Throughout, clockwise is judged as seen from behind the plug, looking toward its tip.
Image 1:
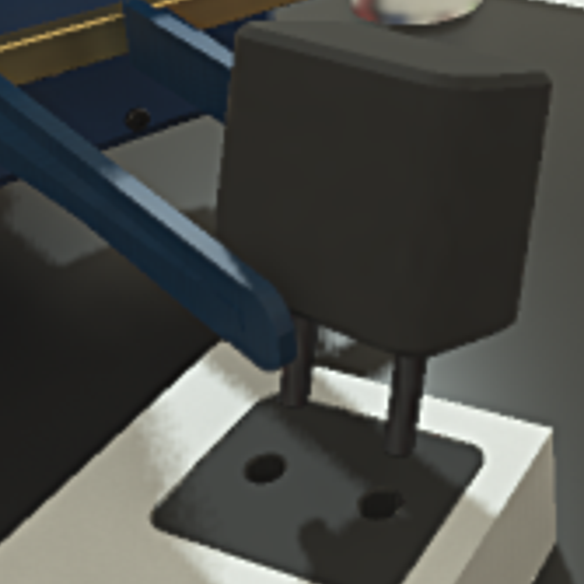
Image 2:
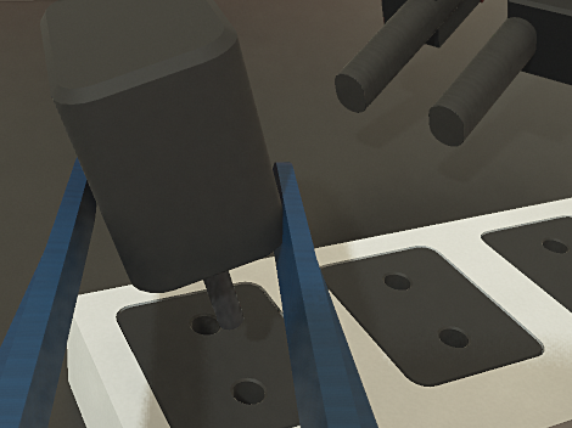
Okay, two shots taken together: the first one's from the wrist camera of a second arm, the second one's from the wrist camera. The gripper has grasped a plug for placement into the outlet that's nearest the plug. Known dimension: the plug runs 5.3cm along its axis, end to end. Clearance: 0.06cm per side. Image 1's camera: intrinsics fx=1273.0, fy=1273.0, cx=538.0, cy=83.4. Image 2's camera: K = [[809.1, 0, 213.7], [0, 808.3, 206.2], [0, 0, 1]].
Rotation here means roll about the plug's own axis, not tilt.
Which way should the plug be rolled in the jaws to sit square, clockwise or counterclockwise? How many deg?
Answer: Clockwise, 13°

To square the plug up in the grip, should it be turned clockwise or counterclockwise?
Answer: Clockwise

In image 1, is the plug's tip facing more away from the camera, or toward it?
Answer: Away
